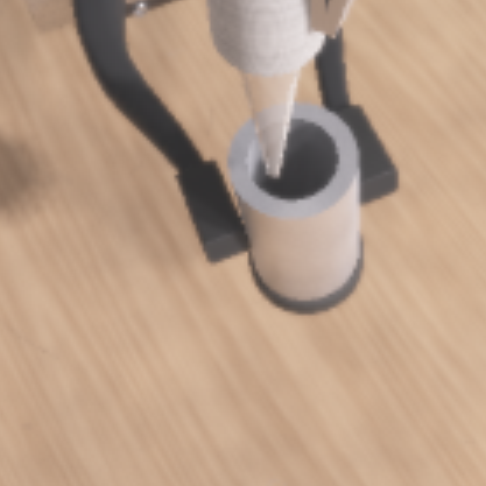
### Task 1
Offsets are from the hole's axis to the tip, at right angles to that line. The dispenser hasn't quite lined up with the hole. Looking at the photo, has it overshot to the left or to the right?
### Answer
It has overshot to the left.
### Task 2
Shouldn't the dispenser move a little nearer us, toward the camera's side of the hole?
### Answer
No
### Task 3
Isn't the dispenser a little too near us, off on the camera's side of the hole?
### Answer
Yes
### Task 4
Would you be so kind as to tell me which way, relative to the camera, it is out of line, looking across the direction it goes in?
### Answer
Toward the camera
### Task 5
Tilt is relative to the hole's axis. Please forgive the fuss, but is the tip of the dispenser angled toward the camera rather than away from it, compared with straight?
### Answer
No
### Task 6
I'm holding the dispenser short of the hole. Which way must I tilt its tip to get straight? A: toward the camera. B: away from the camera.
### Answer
A
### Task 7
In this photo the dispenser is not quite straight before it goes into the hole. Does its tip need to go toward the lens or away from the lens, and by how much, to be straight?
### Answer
Toward the lens, 2.5°
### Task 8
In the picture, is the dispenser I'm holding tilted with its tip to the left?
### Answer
Yes
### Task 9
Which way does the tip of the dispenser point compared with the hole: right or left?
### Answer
Left
